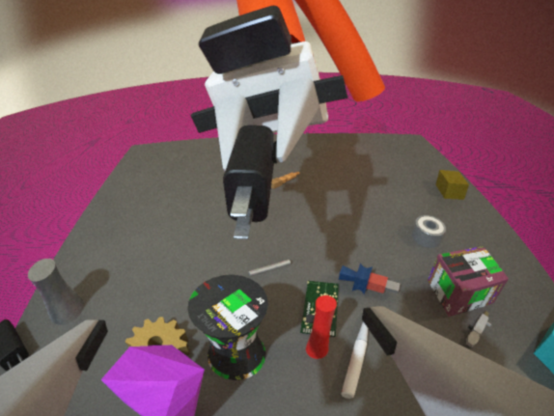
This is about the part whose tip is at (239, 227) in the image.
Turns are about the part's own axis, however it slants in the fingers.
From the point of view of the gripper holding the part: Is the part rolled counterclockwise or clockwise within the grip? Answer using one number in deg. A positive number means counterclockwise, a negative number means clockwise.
15
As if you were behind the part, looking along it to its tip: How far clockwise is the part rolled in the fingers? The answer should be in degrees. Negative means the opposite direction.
-15
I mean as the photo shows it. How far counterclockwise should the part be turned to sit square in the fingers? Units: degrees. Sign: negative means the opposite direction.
15
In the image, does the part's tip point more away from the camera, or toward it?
toward
